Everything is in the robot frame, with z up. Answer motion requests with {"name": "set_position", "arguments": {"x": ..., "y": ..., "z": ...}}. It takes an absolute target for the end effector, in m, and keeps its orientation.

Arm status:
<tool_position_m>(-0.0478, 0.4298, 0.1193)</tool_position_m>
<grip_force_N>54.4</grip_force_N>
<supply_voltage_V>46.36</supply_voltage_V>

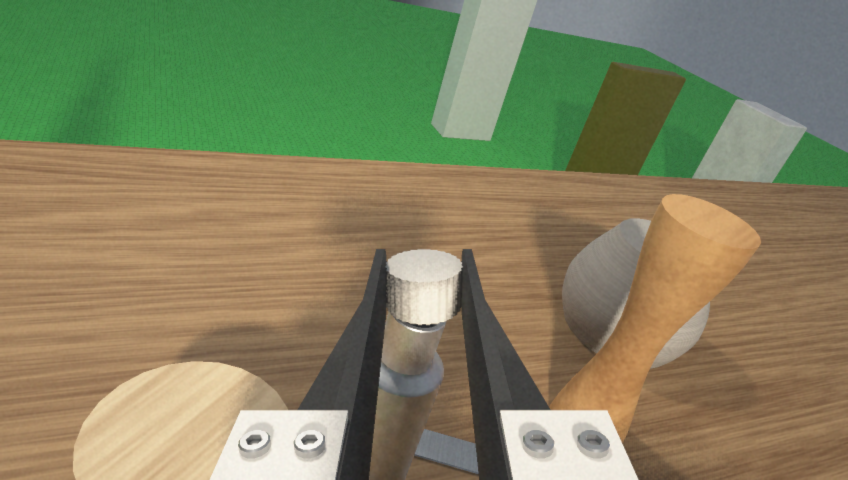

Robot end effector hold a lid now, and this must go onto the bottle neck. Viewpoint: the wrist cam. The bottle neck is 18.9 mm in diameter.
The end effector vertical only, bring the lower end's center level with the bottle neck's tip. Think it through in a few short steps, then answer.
Now at (-0.0478, 0.4298, 0.1193)
Move by (0.0000, 0.0000, -0.0058)
x: -0.0478 + 0.0000 = -0.0478
y: 0.4298 + 0.0000 = 0.4298
z: 0.1193 - 0.0058 = 0.1135
Answer: {"name": "set_position", "arguments": {"x": -0.0478, "y": 0.4298, "z": 0.1135}}
